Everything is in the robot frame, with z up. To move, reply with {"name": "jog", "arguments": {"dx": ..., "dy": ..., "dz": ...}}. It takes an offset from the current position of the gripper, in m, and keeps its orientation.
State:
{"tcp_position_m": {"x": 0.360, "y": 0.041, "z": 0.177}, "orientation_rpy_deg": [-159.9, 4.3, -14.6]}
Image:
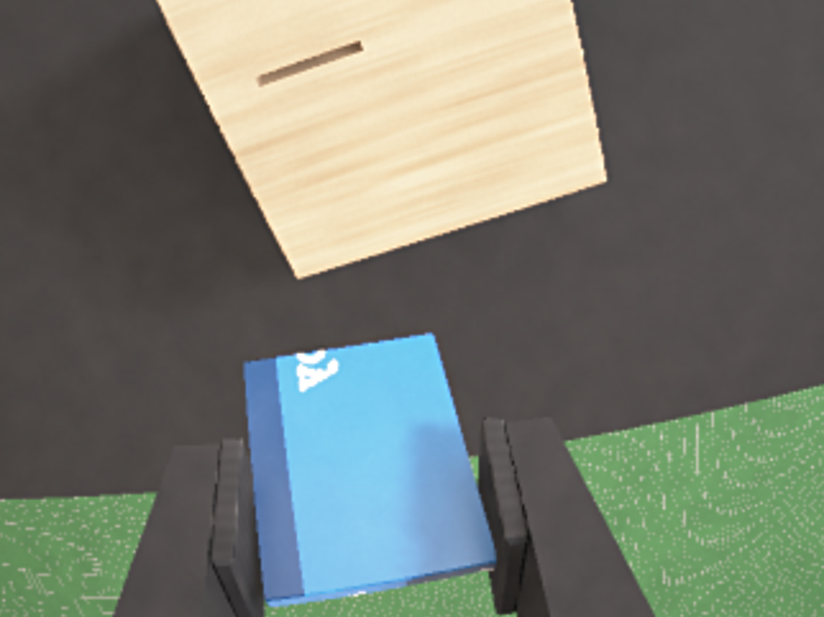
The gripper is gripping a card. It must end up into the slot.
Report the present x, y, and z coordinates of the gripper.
{"x": 0.360, "y": 0.041, "z": 0.177}
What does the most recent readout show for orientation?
[-159.9, 4.3, -14.6]
